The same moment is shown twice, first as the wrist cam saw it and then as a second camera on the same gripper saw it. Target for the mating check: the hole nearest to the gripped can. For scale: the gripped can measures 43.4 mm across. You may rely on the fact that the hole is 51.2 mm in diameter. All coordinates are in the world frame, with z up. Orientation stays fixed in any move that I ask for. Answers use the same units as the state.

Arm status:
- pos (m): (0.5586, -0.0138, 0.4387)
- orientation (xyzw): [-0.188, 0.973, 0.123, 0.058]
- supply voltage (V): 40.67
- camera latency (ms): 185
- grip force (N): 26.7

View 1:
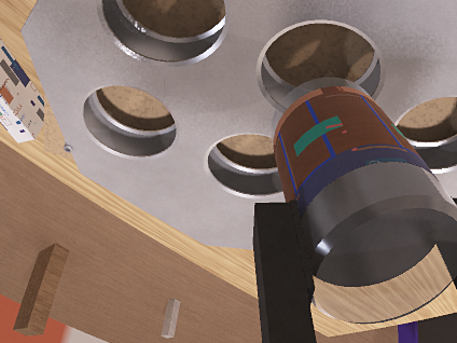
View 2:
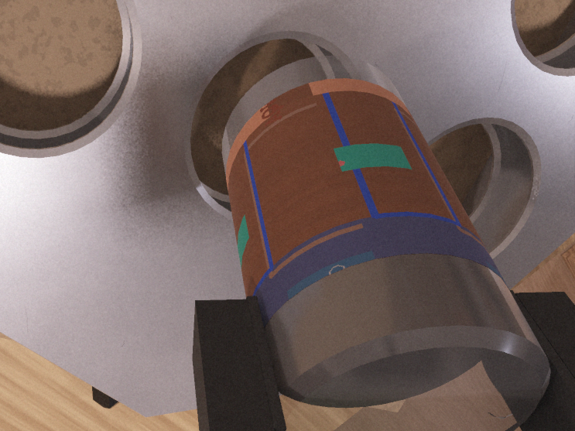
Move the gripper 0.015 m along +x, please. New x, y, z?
(0.5736, -0.0138, 0.4387)

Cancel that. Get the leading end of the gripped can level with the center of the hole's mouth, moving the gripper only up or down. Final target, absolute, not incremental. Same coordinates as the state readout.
(0.5586, -0.0138, 0.4138)
